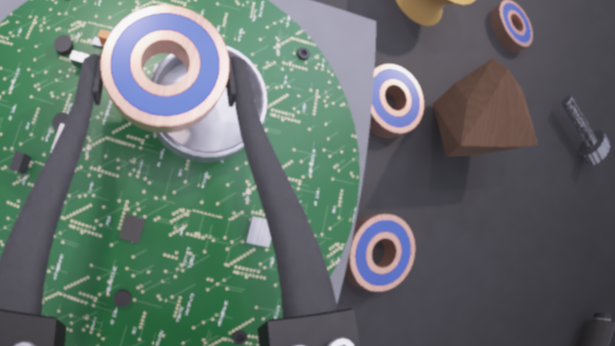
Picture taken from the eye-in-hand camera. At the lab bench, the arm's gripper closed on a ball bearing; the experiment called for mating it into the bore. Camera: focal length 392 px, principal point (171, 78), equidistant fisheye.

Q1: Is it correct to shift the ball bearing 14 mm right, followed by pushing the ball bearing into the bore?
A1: No. Swing the ball bearing's top 3.3° away from the camera, pivoting on its bottom. Then make that move, and slide it straight in.
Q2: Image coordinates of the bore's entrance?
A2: (208, 96)
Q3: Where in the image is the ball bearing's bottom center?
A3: (164, 74)
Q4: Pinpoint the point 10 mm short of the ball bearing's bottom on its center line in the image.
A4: (165, 62)
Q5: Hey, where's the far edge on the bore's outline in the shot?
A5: (216, 47)
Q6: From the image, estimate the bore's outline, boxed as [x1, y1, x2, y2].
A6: [153, 46, 262, 150]
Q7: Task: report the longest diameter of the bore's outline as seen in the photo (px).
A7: 109 px
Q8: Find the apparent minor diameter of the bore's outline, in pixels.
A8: 103 px
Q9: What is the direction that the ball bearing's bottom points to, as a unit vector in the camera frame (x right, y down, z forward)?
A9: [-0.04, 0.30, 0.95]
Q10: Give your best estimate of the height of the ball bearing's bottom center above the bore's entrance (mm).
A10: 13 mm
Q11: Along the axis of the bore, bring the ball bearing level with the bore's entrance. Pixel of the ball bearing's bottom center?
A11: (164, 89)
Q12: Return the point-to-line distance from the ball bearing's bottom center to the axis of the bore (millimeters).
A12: 14 mm
